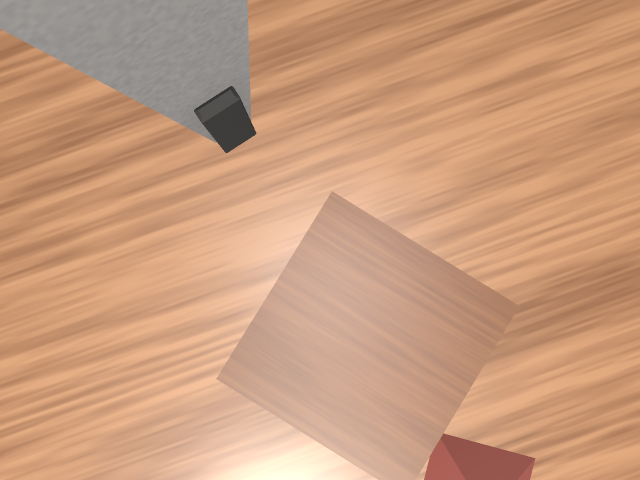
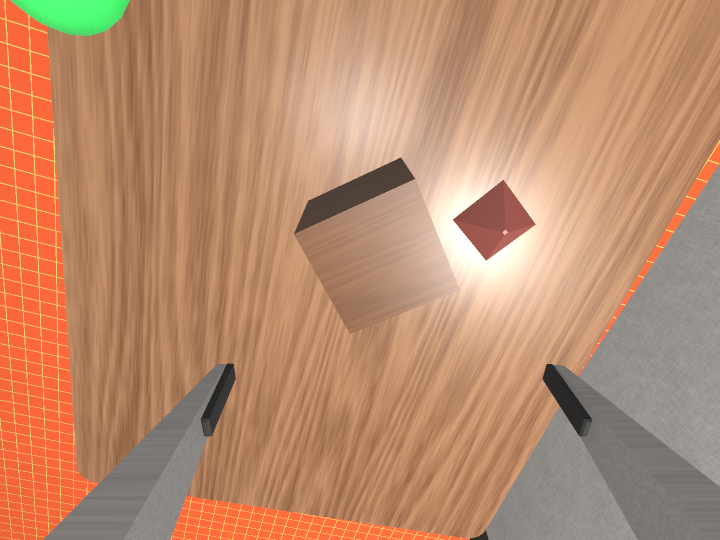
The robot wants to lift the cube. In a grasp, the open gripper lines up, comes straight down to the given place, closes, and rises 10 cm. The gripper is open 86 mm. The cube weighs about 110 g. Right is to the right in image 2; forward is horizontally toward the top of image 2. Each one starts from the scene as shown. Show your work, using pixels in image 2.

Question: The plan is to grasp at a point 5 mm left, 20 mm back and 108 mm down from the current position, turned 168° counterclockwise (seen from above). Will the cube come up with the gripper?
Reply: Open fingertips: [285, 257] and [438, 286]
Their height above the table: 24 mm
Way in: clear.
The fingers overlap it by 33 mm from their tips.
They meet a corner or a slope.
That's too steep for friction to hold.
Answer: No

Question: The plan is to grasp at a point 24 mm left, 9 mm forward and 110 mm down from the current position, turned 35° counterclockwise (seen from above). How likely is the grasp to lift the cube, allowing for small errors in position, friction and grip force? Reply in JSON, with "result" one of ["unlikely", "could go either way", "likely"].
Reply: Open fingertips: [265, 263] and [399, 174]
Their height above the table: 22 mm
Way in: a finger hits the cube at [405, 185].
Answer: {"result": "unlikely"}

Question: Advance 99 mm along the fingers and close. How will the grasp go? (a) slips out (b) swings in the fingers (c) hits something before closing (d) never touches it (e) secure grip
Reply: Open fingertips: [289, 243] and [459, 244]
Their height above the table: 33 mm
Way in: clear.
The fingers overlap it by 24 mm from their tips.
Width at the pads: 64 mm
Once gripped, the pads press on it about 25° from head-on.
Weight: about 110 g
Center of mass: [376, 241], 2 mm horizontally from the middle of where it's gripped
The pads can hold that.
Answer: e

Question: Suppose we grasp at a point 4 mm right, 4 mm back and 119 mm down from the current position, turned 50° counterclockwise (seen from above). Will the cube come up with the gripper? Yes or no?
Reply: Open fingertips: [331, 289] and [434, 179]
Their height above the table: 14 mm
Way in: clear.
The fingers overlap it by 43 mm from their tips.
Width at the pads: 64 mm
Once gripped, the pads press on it about 20° from head-on.
Weight: about 110 g
Center of mass: [376, 241], 5 mm horizontally from the middle of where it's gripped
The pads can hold that.
Answer: Yes

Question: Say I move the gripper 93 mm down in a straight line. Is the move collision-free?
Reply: Path of the gripper's tip: [390, 370] to [375, 248]
Height above the table: 132 mm to 39 mm
Nothing is in the way.
Answer: Yes.

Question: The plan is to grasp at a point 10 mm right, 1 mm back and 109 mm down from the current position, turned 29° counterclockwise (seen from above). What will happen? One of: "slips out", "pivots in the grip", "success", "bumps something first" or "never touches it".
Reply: Open fingertips: [323, 273] and [469, 200]
Their height above the table: 24 mm
Way in: clear.
The fingers overlap it by 33 mm from their tips.
Width at the pads: 56 mm
Once gripped, the pads press on it head-on.
Weight: about 110 g
Center of mass: [376, 241], 5 mm horizontally from the middle of where it's gripped
The pads can hold that.
Answer: success
